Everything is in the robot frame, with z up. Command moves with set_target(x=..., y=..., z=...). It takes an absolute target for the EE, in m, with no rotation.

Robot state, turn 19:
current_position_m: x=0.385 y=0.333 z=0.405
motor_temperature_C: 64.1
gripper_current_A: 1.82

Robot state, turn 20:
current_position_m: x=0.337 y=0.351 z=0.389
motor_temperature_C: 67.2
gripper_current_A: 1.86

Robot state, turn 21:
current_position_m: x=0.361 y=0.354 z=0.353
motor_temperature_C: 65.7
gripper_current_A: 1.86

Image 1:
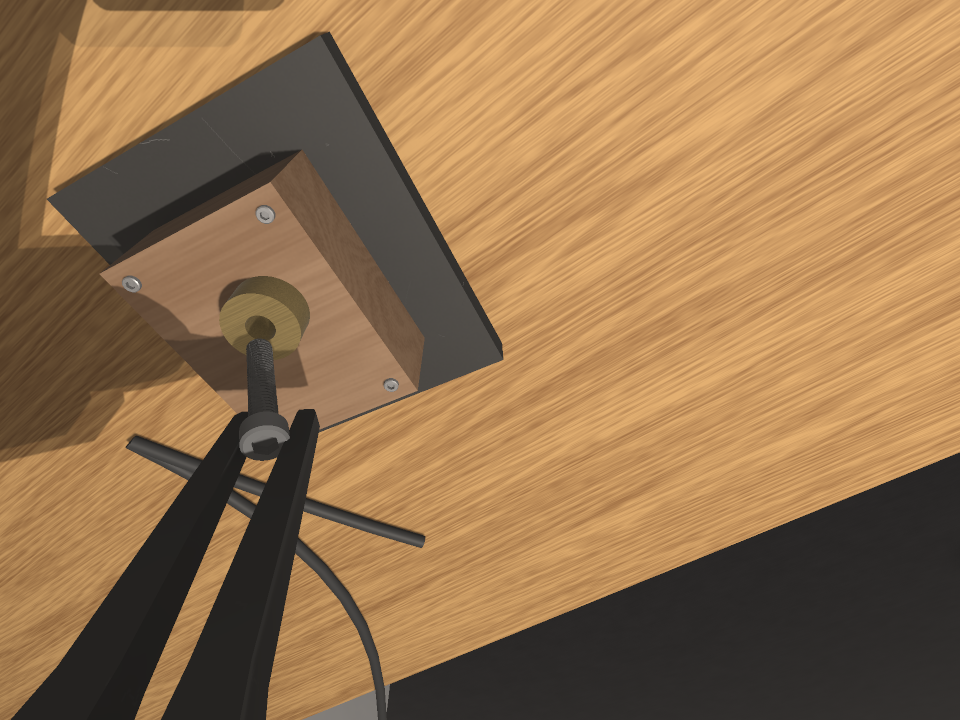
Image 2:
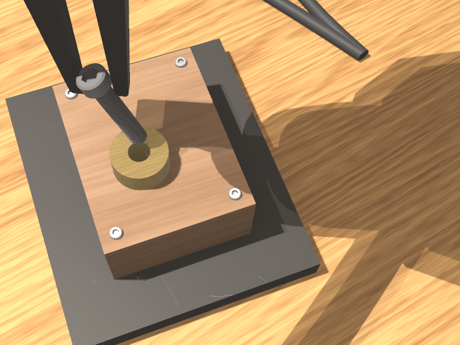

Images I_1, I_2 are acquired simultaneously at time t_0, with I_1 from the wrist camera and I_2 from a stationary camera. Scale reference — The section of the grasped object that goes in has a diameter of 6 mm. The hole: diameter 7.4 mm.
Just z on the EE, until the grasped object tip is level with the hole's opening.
set_target(x=0.361, y=0.354, z=0.349)

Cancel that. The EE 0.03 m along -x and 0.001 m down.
set_target(x=0.331, y=0.354, z=0.352)

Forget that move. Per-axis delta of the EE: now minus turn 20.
x=0.024 y=0.003 z=-0.036
